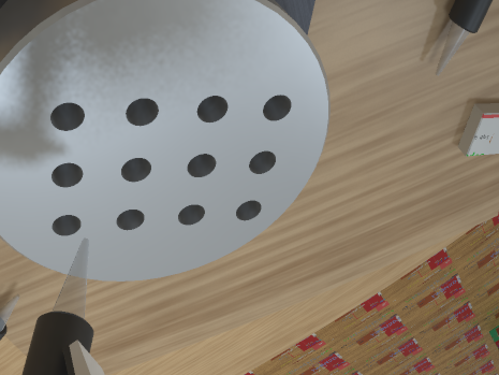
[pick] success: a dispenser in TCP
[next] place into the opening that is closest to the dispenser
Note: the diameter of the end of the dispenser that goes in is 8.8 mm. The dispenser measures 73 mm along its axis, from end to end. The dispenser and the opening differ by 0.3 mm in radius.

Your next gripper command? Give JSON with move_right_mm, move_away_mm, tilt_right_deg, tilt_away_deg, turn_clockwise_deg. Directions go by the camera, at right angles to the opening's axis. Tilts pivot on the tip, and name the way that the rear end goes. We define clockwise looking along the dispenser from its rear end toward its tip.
{"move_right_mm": -1.0, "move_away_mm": 1.3, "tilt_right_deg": 21, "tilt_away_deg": -4, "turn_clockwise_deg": 0}
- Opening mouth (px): (67, 175)
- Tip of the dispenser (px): (85, 240)
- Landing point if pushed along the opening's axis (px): (69, 171)
